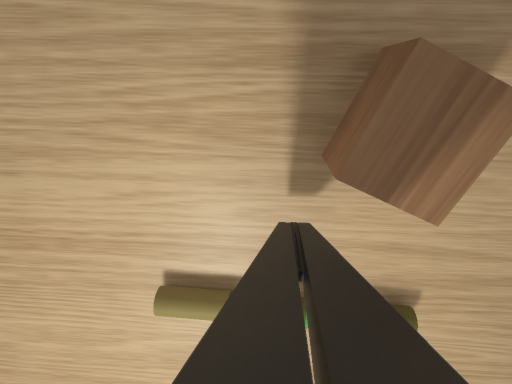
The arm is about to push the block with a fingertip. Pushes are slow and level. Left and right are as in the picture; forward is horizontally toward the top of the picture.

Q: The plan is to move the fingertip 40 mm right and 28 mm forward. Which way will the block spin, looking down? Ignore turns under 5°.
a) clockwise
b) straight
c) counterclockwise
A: c

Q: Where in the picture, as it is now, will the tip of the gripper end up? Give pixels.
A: (394, 170)

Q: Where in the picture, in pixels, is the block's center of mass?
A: (408, 133)

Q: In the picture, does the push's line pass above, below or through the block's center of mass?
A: Below it

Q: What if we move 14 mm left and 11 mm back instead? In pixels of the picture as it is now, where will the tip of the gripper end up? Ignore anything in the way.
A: (262, 246)

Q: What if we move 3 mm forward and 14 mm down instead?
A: (292, 207)

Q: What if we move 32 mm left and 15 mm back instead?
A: (226, 252)
